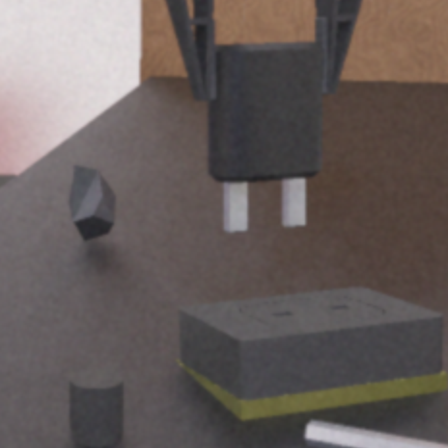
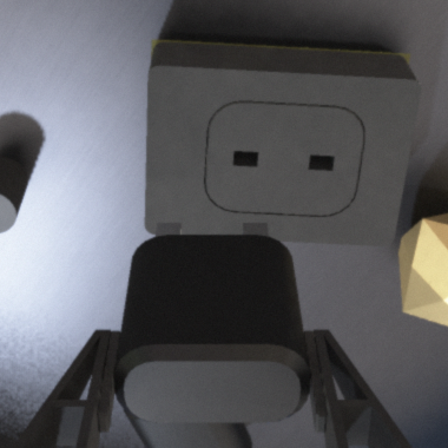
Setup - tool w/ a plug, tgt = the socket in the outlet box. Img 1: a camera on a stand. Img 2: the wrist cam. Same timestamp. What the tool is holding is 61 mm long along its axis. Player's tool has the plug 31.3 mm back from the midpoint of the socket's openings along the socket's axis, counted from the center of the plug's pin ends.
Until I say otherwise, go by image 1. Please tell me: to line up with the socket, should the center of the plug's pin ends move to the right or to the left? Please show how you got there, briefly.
Tip at [264, 228], socket at [311, 310]
Gap along the axis ≈ 31.3 mm
Pushed straight in, it lands at [265, 319]
Its miss has a component of 46.1 px to the left
Scale that way ≈ 2.96 px/mm
Offset = 46.1 / 2.96 = 15.6 mm
Answer: Right

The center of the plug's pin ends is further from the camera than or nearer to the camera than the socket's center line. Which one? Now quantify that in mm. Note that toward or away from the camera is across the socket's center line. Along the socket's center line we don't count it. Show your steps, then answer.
Image 1: tip at [264, 228], socket at [311, 310]
Image 2: tip at [212, 228], socket at [283, 160]
Let g be the gap along the axis, d the offset away from image 1's camera, and s the offset to the right in image 1
s ≈ -15.6 mm
In image 1 it looks 27.3 mm out along the axis: 0.97 g + 0.23 d = 27.3
In image 2 it looks 14.6 mm out along the axis: 0.46 g - 0.67 d + 0.58 s = 14.6
Solving: g = 31.4 mm, d = -13.7 mm
Answer: 13.7 mm nearer

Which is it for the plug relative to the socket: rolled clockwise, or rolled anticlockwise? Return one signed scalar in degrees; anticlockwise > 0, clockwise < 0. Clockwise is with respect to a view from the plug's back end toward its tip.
+3

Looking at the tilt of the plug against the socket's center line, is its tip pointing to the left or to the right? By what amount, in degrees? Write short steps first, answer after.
Tip at [264, 228]
50 mm back along its center line: [265, 76]
If it were straight, that would be at [264, 76]
The difference has a component of 1.0 px to the right
At about 3.13 px/mm, that's 1.0 / 3.13 = 0.3 mm
Its back end leans asin(0.3 / 50) = 0° that way
Answer: 0°
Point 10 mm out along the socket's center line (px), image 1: [311, 282]
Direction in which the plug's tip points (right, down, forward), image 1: [0.03, 0.98, 0.21]
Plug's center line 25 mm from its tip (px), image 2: [212, 285]
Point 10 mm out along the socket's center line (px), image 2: [286, 177]
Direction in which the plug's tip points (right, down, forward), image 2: [0.00, -0.46, 0.89]
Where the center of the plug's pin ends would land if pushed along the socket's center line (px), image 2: [213, 172]
